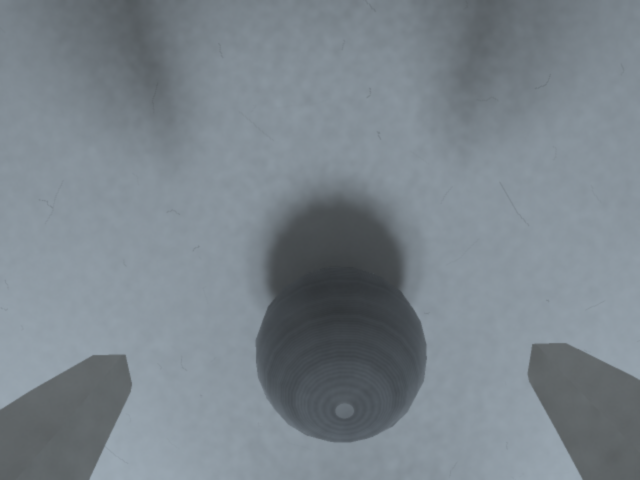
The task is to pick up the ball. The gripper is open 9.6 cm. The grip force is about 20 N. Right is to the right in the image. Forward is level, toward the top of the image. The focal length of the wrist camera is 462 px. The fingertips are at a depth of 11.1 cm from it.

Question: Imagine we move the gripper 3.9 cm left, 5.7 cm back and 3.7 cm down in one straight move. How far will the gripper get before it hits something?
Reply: About 4.9 cm

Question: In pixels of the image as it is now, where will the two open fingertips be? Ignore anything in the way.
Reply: (85, 436) and (351, 430)

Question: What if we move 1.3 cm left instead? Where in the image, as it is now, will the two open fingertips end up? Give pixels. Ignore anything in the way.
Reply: (76, 369) and (476, 359)

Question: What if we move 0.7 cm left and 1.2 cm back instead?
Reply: (110, 410) and (495, 401)

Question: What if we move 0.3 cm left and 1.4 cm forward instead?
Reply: (106, 319) and (526, 308)

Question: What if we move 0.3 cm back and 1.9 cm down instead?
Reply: (156, 335) and (498, 326)

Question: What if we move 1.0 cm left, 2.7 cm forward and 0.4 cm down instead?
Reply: (74, 259) and (500, 247)
